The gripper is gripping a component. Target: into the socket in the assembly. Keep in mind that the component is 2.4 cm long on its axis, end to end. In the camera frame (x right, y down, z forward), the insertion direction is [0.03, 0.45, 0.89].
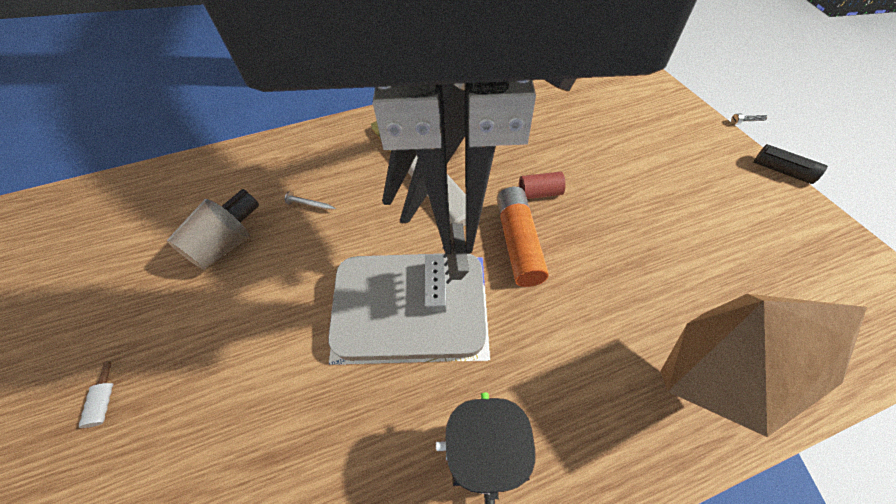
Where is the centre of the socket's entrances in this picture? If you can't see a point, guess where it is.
(435, 279)
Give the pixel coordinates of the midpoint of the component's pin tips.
(445, 264)
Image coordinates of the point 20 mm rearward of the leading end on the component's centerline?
(458, 249)
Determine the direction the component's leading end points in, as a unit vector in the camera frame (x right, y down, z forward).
[-0.32, 0.42, 0.85]
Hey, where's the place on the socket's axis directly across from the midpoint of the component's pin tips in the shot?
(433, 269)
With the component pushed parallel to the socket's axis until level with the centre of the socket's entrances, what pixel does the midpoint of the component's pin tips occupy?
(446, 274)
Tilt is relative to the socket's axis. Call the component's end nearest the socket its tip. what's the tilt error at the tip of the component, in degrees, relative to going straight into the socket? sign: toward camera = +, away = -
-3°
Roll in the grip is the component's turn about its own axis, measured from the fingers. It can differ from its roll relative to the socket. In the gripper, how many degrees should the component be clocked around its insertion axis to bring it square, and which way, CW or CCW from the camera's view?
5° CW
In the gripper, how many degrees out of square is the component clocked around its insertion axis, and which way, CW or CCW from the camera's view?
5° CCW
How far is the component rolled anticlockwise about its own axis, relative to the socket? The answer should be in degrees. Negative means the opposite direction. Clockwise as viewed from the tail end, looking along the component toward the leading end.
5
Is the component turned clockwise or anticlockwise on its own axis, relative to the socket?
Anticlockwise
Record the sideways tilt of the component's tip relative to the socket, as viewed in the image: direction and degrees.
Left, 20°
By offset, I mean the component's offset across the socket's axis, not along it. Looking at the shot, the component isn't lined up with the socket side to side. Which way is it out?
Right
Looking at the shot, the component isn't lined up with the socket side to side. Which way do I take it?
Left
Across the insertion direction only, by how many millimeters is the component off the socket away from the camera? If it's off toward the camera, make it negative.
+2 mm
